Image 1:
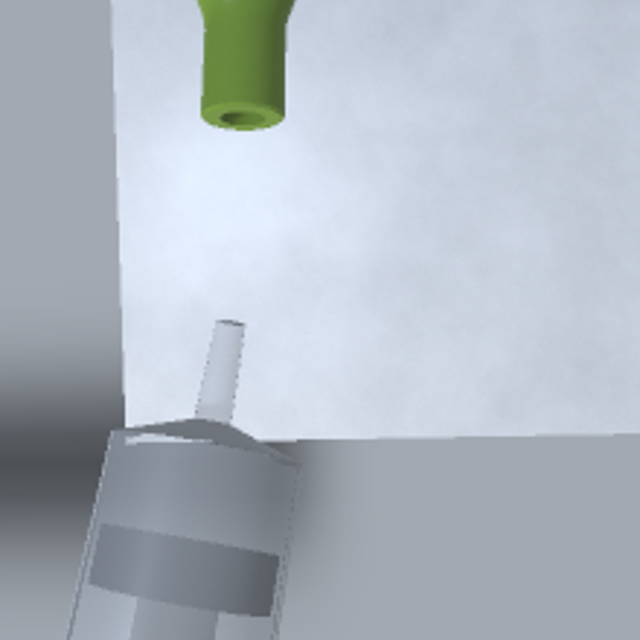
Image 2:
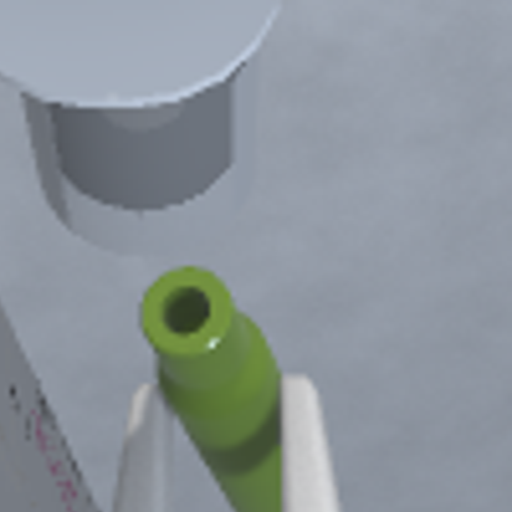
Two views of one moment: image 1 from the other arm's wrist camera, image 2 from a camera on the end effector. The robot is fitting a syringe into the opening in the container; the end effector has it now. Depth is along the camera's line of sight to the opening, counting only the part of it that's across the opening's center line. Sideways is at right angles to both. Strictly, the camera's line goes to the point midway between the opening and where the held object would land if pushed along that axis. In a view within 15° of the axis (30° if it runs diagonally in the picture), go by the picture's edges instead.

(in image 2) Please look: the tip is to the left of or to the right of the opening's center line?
right
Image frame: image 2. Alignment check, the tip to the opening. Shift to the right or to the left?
left
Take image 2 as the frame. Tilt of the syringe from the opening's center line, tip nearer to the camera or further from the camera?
further
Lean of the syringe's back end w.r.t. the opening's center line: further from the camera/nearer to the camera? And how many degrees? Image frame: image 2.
4.8 degrees nearer
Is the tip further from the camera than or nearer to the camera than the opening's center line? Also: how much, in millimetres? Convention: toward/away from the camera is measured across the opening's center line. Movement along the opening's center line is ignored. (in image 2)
2 mm further
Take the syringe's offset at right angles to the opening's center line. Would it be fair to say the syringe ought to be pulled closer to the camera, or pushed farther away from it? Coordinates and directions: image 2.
pulled
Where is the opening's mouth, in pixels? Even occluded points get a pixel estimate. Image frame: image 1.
[242, 118]
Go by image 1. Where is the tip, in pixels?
[230, 322]
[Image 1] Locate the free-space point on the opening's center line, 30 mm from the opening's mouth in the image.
[236, 353]
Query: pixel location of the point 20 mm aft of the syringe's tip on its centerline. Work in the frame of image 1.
[198, 496]
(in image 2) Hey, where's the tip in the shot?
[152, 204]
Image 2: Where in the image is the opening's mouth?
[185, 310]
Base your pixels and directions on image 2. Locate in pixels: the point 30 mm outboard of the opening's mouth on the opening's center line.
[136, 215]
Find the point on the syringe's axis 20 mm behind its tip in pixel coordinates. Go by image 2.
[145, 130]
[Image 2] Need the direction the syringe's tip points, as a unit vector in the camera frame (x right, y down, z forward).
[-0.01, 0.51, 0.86]
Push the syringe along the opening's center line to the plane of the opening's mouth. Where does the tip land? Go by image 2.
[193, 287]
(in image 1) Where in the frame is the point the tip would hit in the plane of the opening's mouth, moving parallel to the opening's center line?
[236, 125]
